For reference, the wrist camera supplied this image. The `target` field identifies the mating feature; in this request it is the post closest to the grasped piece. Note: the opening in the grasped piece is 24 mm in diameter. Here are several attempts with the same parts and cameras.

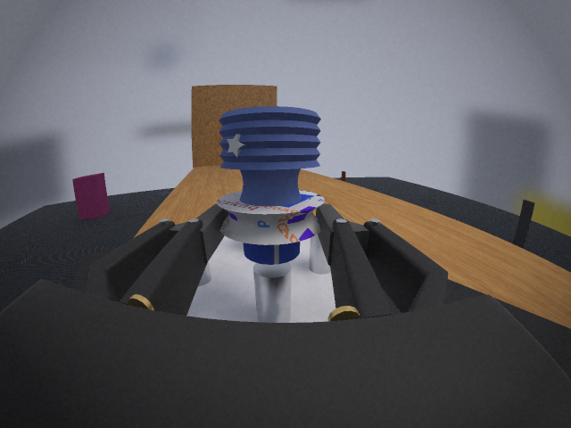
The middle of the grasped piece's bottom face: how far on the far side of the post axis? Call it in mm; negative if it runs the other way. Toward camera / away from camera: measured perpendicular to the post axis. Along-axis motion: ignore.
0

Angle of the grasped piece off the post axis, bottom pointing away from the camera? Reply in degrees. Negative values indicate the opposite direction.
0

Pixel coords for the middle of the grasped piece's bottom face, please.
x=271, y=251

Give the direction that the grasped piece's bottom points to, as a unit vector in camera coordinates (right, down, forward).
[0.00, 0.95, 0.30]

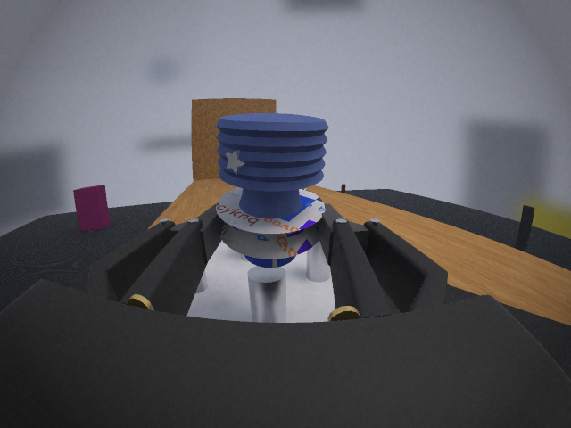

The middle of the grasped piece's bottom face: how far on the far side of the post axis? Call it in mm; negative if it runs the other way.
+6

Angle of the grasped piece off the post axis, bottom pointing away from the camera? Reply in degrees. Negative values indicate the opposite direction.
+16

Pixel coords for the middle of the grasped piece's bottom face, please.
x=270, y=249

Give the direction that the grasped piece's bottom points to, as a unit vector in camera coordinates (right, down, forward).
[-0.05, 0.87, 0.49]

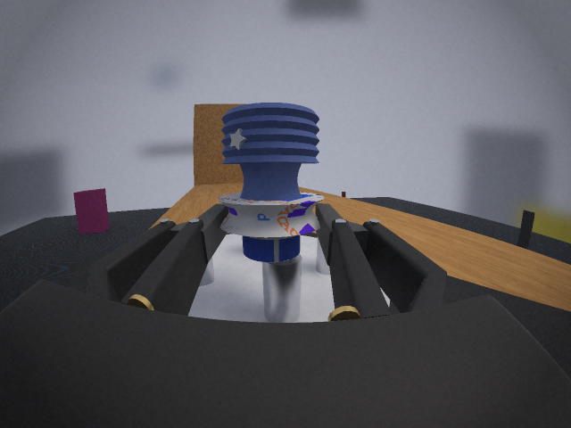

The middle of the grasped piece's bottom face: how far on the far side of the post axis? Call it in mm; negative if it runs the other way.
+1

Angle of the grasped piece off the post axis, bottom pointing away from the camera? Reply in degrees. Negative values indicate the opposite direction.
0

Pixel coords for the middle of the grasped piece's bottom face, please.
x=271, y=251

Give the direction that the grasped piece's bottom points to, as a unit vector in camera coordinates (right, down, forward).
[0.00, 0.98, 0.20]

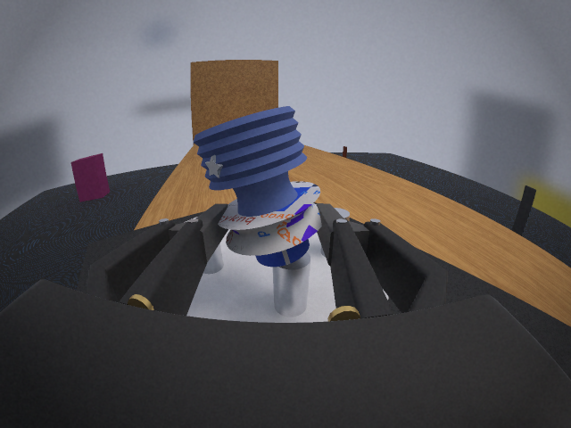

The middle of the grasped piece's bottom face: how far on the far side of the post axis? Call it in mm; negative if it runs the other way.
+1

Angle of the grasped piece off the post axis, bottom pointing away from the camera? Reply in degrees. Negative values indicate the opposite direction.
+1

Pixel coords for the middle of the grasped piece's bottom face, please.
x=282, y=249

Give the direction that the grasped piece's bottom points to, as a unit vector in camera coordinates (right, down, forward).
[0.25, 0.88, 0.40]

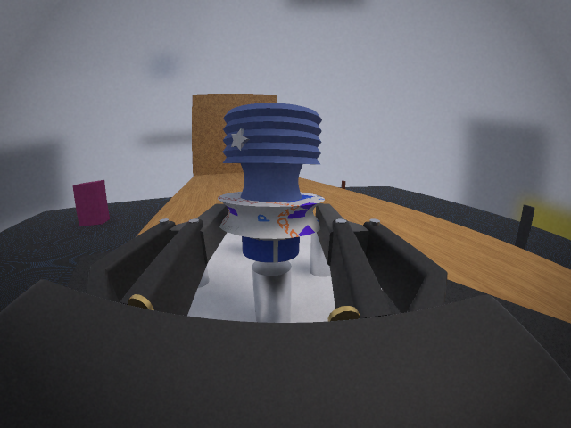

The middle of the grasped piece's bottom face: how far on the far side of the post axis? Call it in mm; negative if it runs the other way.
+2

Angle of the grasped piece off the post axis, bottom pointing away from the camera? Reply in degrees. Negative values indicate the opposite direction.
-2

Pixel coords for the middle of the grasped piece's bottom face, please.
x=270, y=251

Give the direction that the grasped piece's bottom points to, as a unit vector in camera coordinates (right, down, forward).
[-0.02, 0.98, 0.22]

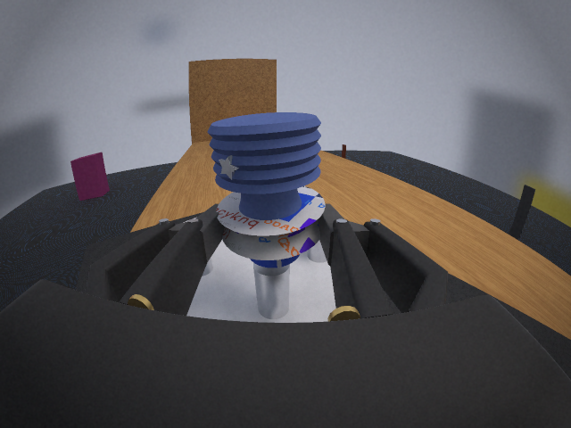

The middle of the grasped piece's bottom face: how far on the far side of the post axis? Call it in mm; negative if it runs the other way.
0

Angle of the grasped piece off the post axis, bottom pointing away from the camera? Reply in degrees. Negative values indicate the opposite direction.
+6

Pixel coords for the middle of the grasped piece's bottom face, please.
x=274, y=249

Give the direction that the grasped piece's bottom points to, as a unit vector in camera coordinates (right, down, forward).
[0.04, 0.86, 0.51]

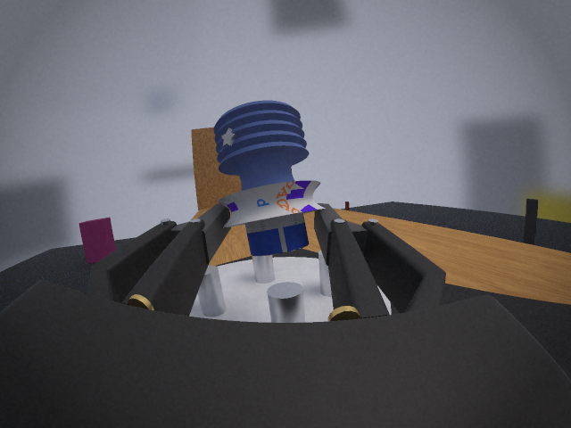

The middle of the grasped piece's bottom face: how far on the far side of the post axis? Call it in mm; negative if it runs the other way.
-11

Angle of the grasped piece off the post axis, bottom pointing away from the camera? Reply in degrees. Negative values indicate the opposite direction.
-10

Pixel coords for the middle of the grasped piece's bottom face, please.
x=279, y=249

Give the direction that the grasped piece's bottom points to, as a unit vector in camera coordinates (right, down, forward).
[0.18, 0.98, -0.03]

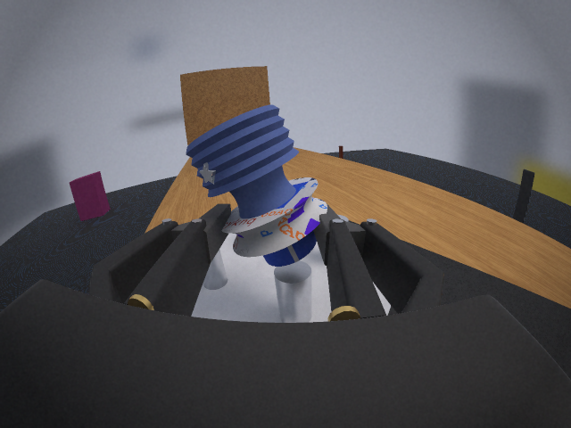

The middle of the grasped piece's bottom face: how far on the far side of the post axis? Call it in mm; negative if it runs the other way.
+3

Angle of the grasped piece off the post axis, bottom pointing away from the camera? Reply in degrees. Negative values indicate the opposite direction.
-1

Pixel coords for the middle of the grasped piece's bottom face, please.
x=290, y=248

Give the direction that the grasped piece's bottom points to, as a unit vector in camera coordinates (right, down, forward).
[0.40, 0.84, 0.35]
